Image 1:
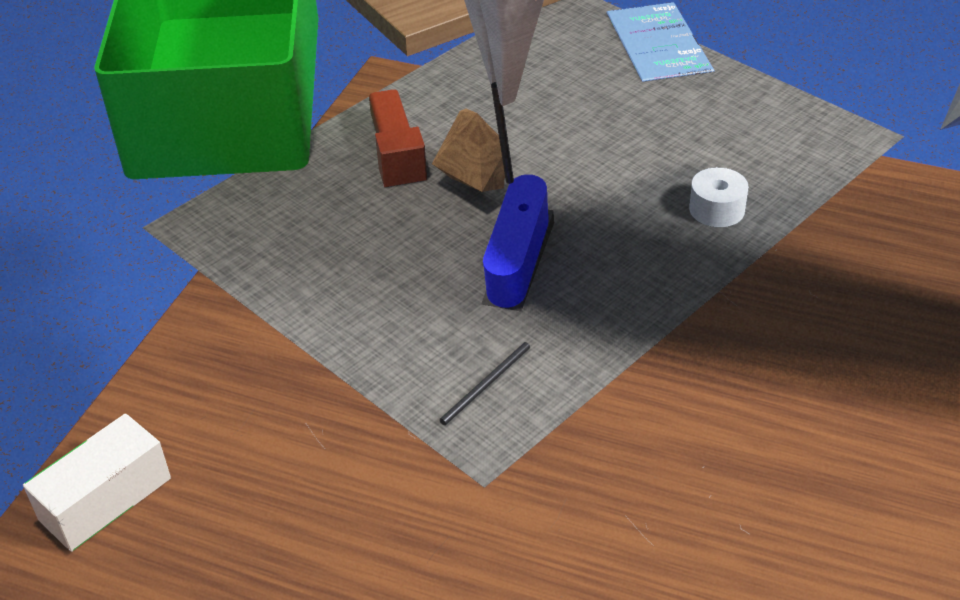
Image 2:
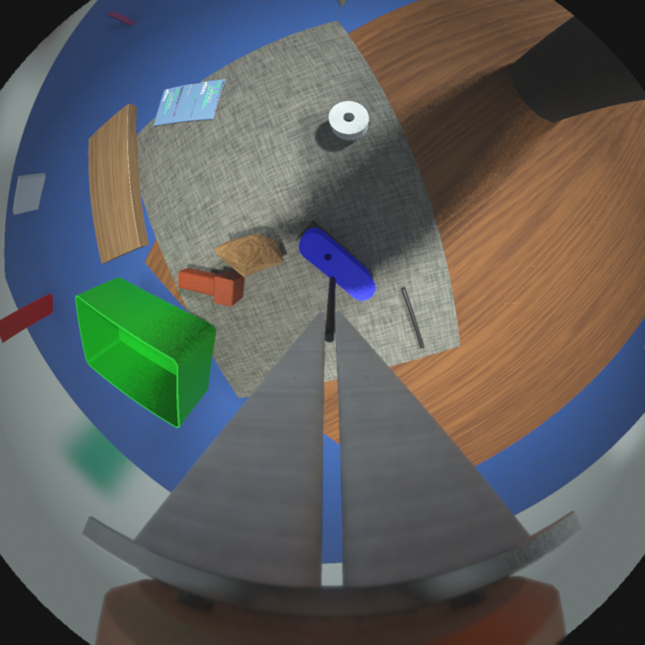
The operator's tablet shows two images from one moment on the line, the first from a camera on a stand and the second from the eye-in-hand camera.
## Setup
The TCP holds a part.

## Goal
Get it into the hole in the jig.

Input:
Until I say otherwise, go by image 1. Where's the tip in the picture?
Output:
(509, 180)

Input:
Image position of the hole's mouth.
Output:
(523, 207)

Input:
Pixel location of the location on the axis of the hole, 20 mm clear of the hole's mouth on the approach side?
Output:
(521, 181)

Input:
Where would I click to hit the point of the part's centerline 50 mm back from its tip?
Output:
(498, 108)

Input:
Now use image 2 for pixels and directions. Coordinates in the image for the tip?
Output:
(332, 279)

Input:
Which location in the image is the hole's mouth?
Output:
(328, 257)

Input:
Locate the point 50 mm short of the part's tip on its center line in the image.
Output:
(330, 319)

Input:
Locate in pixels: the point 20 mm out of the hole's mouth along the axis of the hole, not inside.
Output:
(328, 264)

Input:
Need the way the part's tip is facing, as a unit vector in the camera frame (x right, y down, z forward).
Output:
[0.05, -0.53, 0.85]

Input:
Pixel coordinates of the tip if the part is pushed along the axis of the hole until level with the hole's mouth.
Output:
(331, 267)

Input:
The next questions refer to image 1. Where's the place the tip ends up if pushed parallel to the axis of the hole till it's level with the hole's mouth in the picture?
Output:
(512, 216)

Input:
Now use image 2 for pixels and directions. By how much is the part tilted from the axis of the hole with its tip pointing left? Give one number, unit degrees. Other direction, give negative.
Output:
-2.3

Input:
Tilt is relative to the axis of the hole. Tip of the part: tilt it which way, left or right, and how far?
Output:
2.3° to the left

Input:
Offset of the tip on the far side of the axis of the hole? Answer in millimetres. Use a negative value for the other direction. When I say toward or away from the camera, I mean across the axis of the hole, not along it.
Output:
8

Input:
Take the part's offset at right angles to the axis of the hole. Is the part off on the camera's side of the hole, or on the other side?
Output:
the other side

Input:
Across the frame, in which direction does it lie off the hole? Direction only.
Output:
right

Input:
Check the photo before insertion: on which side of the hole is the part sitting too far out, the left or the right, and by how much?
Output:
The right, 2 mm

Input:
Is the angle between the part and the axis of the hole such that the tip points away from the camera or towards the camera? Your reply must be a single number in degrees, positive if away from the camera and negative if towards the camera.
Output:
-2.0

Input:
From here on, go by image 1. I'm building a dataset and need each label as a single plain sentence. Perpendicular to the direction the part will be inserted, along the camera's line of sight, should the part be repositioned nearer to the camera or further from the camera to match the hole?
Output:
It should be repositioned further from the camera.

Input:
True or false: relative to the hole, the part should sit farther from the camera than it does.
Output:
True
